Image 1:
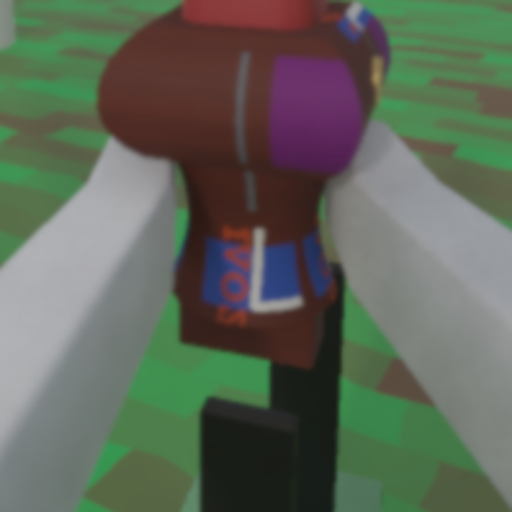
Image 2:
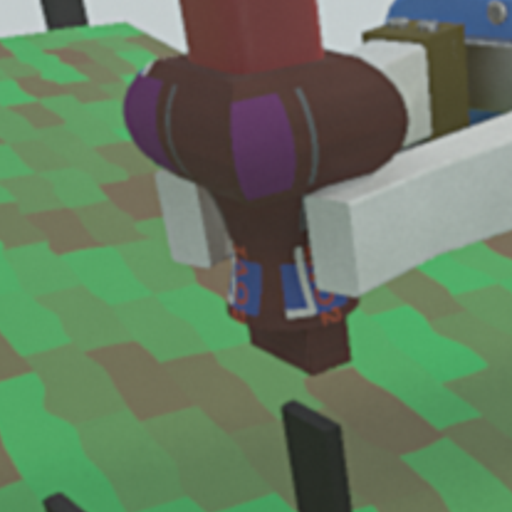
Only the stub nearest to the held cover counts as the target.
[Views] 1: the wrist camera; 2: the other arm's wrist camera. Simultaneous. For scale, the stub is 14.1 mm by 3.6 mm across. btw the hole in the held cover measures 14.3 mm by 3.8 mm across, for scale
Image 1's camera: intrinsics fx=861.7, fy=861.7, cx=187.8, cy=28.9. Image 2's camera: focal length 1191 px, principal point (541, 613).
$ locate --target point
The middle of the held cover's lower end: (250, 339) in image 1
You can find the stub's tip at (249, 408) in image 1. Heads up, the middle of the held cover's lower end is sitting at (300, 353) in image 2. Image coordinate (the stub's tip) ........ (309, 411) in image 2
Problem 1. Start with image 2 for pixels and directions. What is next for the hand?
It's lined up and straight, so guide it straight on.

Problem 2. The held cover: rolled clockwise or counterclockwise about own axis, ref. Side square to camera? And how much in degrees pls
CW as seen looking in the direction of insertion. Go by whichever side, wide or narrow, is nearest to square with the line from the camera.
31.2° counterclockwise

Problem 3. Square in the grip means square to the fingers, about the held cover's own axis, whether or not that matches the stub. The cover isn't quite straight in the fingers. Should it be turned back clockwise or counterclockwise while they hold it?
It should be turned back counterclockwise, 18.6 degrees.

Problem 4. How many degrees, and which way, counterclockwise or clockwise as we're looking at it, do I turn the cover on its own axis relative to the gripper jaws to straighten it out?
18.6 degrees counterclockwise
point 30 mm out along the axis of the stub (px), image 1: (253, 219)
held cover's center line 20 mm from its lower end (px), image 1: (253, 211)
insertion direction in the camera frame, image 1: [0.00, 0.97, 0.23]
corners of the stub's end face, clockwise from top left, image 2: (286, 402), (294, 399), (333, 420), (325, 424)
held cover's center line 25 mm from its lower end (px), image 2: (279, 210)
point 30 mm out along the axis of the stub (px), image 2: (285, 248)
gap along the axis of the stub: 11 mm
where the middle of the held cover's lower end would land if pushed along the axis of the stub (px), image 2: (309, 411)
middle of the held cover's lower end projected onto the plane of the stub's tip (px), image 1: (249, 408)
